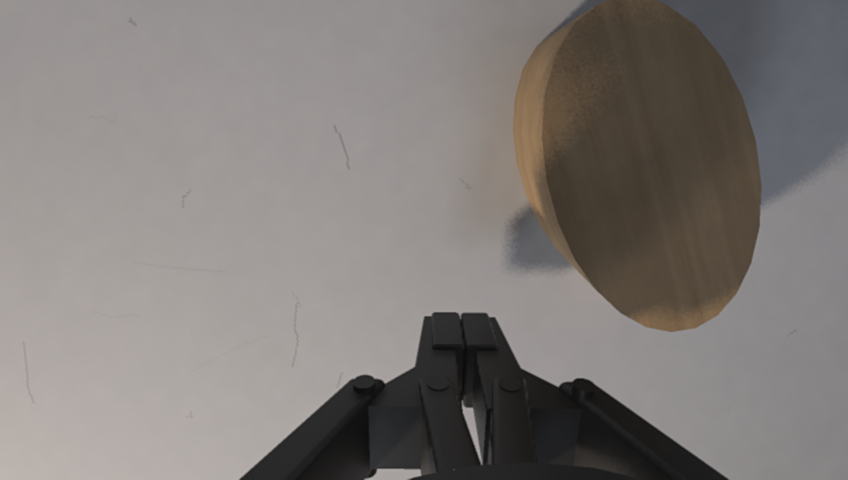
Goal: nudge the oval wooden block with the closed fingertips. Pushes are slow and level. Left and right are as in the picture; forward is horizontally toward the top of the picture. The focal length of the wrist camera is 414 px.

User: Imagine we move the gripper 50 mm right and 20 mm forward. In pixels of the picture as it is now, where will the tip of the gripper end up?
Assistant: [640, 276]

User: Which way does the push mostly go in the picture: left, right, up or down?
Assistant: right

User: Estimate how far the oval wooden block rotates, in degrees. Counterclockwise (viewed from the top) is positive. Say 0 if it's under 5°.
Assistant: 28

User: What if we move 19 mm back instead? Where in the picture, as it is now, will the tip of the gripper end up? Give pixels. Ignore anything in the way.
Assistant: [457, 395]

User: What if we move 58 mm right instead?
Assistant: [658, 341]
